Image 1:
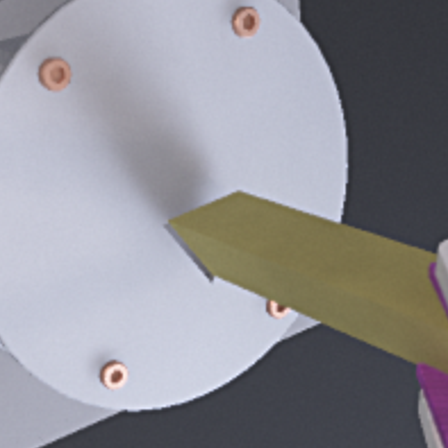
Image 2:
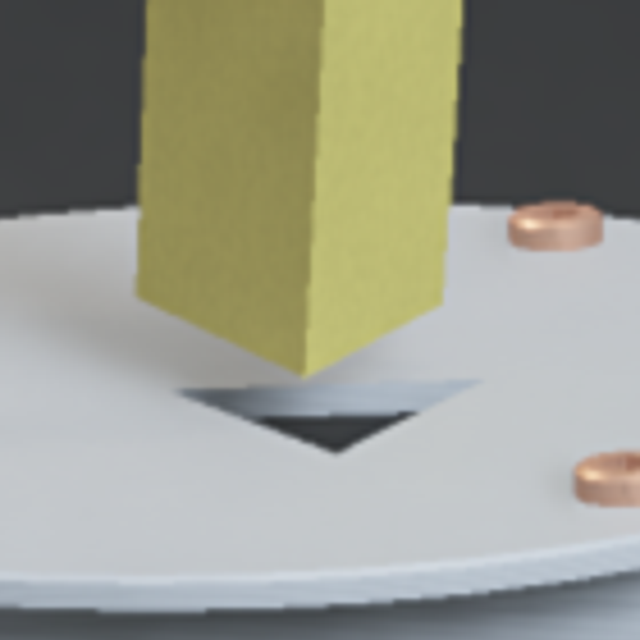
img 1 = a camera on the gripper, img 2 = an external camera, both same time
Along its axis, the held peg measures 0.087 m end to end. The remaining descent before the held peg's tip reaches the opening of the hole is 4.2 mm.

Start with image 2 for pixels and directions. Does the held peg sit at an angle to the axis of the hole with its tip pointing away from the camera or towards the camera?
away
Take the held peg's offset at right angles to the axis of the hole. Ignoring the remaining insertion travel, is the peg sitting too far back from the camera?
Yes.
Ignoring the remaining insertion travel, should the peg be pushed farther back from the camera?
No.
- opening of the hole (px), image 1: (205, 236)
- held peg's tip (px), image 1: (206, 229)
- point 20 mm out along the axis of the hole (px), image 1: (263, 259)
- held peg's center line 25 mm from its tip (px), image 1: (290, 261)
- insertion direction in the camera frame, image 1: [-0.52, -0.29, 0.81]
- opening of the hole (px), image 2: (329, 407)
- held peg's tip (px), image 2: (294, 326)
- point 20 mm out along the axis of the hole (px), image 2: (324, 69)
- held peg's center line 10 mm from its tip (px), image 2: (303, 160)
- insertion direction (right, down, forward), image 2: [0.04, 0.91, 0.40]
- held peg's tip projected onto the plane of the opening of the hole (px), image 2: (295, 395)
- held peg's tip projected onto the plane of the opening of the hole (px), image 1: (195, 224)
